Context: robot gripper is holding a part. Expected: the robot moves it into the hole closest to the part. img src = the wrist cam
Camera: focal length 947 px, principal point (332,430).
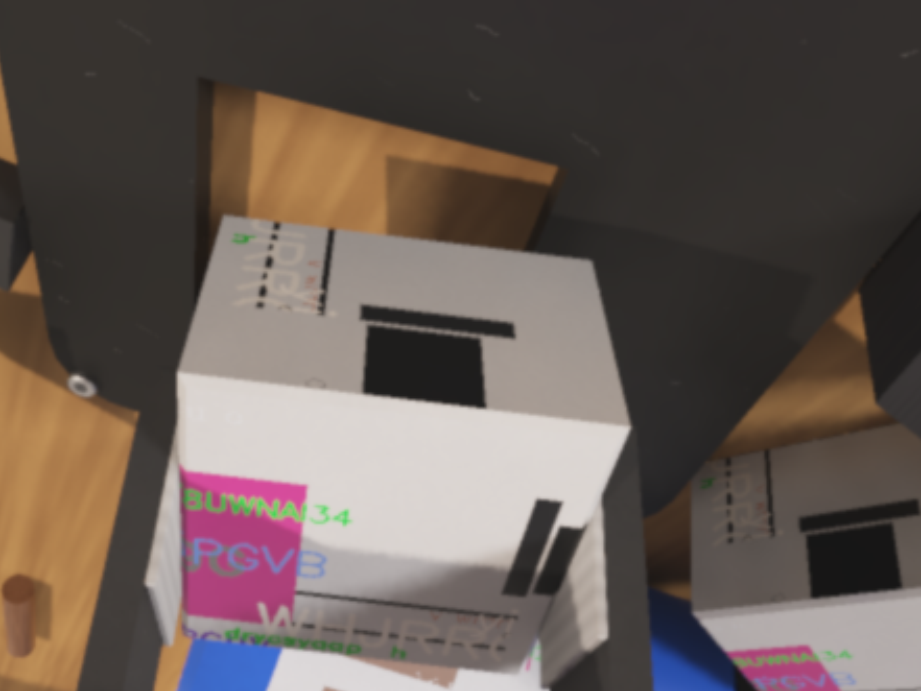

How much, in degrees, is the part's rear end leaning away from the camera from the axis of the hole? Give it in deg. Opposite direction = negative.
-12

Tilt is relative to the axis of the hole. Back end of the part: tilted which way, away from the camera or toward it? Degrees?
Toward the camera, 12°

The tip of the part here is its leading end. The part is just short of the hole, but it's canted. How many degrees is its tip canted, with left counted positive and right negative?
+6°

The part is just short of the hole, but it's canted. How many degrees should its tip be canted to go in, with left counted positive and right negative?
-6°

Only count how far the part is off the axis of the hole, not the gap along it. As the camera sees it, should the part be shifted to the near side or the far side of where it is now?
the near side

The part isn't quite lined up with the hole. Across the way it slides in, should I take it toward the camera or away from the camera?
toward

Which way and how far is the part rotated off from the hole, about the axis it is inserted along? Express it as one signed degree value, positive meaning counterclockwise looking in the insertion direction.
+3°

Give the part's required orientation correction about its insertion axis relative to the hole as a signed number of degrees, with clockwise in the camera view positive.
3°

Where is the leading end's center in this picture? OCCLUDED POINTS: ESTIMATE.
(383,374)

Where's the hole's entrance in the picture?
(354,258)

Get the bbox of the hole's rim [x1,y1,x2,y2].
[193, 76, 568, 395]

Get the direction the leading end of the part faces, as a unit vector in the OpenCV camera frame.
[0.07, -0.68, 0.73]

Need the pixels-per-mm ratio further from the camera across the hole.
5.1

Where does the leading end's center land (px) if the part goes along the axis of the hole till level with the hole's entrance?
(404,288)

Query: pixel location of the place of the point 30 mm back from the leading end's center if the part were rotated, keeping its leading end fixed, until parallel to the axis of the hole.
(335,571)
